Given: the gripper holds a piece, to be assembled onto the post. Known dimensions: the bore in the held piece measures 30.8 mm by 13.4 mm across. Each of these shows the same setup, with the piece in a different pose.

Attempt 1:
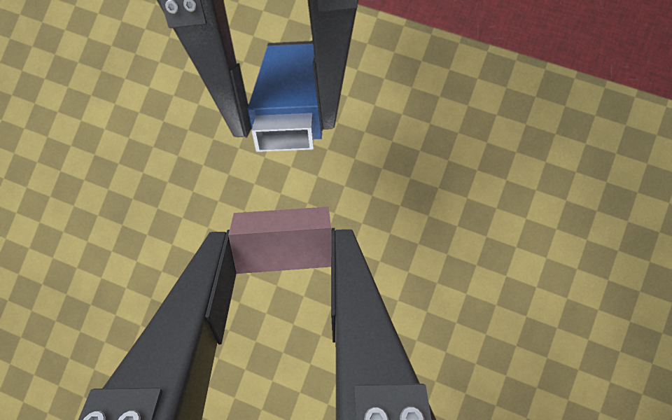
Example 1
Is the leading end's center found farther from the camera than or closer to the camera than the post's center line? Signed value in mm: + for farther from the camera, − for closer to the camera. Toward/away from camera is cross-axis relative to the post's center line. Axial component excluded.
-8
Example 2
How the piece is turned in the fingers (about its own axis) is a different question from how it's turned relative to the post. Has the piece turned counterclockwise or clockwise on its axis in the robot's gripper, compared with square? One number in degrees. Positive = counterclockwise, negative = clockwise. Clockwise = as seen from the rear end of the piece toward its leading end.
0
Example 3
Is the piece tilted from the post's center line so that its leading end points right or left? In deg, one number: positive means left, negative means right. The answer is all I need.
+2
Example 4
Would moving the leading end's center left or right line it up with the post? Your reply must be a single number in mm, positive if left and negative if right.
+6
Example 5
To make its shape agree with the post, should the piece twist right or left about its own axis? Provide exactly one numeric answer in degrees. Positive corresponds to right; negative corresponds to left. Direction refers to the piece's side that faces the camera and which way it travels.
-1
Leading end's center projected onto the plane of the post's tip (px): x=296, y=129
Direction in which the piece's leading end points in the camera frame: [-0.08, -0.53, 0.84]

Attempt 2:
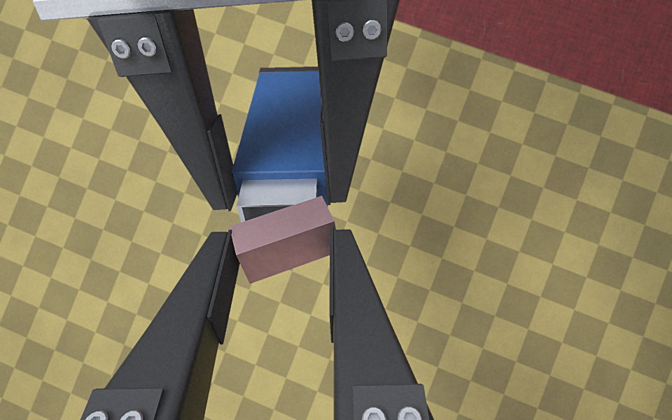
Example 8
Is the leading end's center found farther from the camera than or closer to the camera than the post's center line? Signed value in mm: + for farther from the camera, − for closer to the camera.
-3
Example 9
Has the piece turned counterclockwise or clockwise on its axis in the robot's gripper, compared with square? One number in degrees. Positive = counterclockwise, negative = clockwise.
+5
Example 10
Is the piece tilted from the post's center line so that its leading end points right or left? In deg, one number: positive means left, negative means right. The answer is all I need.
+19
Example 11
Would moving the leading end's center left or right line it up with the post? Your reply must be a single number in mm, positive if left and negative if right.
+2
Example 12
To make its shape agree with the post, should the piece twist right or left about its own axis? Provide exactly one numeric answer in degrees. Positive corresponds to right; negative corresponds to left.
+5
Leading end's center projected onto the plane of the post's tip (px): x=282, y=211
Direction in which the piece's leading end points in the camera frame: [-0.34, -0.66, 0.67]

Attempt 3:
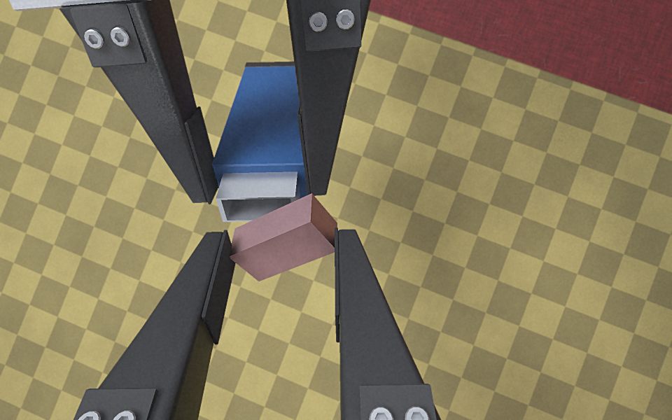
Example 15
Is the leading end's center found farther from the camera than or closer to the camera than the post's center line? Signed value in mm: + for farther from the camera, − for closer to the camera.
-3
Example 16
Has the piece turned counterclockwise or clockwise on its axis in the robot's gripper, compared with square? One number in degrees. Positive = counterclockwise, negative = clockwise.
+29
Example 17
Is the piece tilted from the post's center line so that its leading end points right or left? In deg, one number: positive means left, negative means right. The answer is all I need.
0
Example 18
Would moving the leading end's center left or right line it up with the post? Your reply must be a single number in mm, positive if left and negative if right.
+11
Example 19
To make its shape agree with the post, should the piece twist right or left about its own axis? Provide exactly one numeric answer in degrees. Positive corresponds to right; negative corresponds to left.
+29
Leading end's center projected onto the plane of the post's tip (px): x=287, y=208
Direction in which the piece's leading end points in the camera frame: [-0.01, -0.70, 0.72]

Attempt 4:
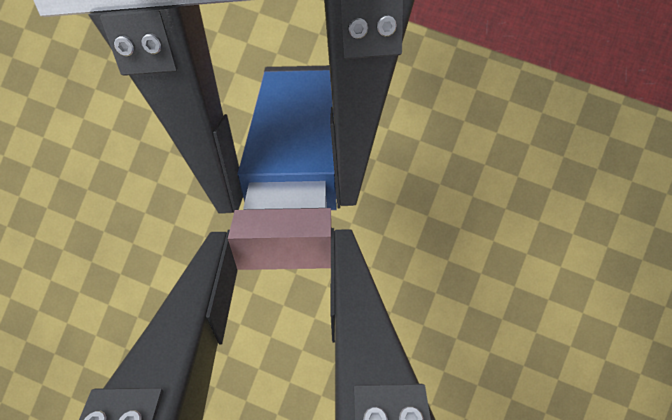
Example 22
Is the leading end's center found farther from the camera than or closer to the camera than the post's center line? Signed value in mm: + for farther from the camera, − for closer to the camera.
0
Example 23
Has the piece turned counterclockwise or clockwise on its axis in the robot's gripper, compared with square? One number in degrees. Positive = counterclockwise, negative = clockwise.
0
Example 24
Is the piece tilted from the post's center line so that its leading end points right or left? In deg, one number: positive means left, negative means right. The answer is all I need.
0
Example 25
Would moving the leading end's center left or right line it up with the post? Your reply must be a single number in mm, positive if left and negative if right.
0
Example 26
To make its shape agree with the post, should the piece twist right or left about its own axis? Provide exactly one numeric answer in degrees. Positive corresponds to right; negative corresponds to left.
0
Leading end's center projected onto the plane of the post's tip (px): x=285, y=220
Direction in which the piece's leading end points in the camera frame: [-0.01, -0.70, 0.72]

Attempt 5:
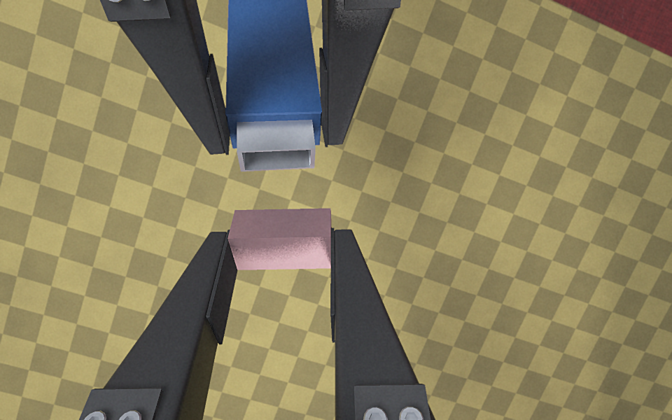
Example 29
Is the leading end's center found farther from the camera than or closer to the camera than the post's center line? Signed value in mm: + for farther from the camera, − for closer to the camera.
+4
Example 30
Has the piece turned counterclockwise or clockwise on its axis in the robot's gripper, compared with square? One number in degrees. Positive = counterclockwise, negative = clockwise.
0
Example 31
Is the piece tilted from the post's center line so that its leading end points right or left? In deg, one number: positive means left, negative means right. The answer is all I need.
-7
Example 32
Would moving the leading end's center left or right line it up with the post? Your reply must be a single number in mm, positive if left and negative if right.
+2
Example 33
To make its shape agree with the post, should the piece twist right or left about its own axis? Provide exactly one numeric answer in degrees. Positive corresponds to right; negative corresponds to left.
+5
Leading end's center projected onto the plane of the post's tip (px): x=281, y=165
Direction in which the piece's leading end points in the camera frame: [-0.01, -0.70, 0.72]

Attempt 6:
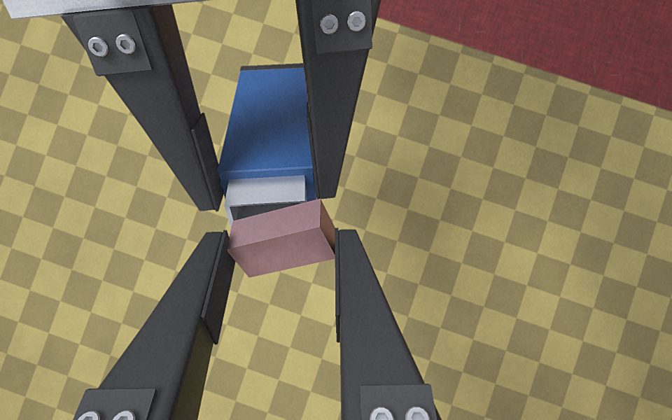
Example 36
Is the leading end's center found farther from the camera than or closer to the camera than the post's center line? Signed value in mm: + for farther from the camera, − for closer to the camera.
-2
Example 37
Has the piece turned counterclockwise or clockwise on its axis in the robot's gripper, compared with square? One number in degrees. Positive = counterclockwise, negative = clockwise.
+18
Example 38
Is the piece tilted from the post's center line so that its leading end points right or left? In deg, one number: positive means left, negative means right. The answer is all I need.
-3
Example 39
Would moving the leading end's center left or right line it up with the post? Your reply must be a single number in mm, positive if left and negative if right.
+7
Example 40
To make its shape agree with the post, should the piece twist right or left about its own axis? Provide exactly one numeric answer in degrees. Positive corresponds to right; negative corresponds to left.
+18
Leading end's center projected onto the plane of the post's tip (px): x=285, y=213
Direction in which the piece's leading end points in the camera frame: [-0.01, -0.70, 0.72]

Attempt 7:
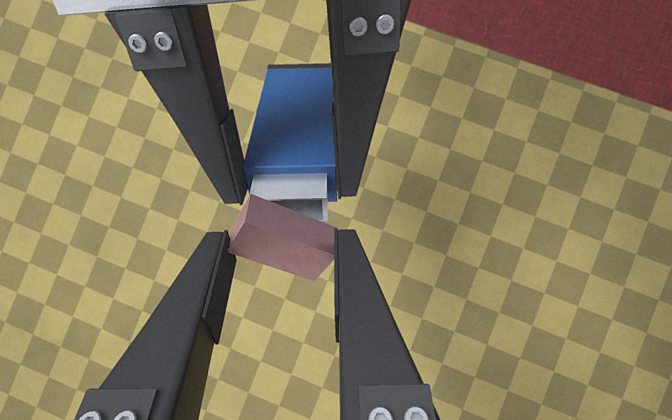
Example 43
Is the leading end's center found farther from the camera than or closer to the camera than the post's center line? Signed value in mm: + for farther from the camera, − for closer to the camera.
-2
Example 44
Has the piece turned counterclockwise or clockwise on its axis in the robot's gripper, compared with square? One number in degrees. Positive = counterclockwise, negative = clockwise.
-31
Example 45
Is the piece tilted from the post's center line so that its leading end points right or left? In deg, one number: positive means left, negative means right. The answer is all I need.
0
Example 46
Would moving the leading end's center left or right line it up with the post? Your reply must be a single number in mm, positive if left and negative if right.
-1
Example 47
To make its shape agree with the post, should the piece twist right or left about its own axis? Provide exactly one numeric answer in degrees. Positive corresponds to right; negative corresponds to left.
-31
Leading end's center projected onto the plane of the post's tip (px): x=287, y=206
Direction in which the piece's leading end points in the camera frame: [-0.01, -0.70, 0.72]

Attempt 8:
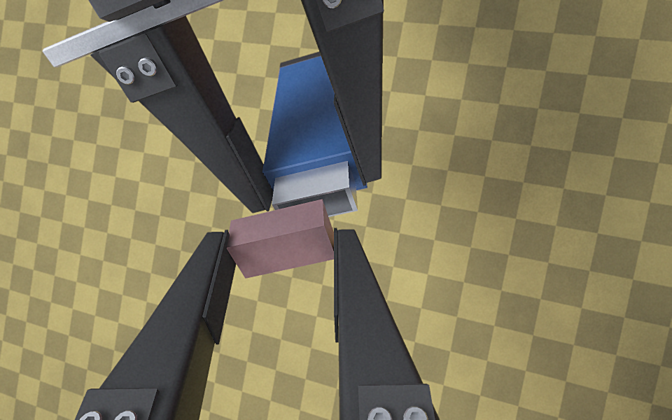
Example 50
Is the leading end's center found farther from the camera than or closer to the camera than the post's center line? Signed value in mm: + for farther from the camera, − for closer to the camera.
+5
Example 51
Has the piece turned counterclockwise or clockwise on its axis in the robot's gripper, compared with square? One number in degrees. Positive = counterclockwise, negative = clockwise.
+12
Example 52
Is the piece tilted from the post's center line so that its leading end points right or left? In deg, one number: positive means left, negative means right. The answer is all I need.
+3
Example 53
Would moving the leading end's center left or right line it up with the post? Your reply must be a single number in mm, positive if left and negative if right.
-11
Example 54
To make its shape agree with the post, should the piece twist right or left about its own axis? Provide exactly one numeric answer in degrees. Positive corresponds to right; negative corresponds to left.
-3
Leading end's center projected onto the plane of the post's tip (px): x=284, y=214
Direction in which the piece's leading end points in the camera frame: [-0.07, -0.66, 0.75]
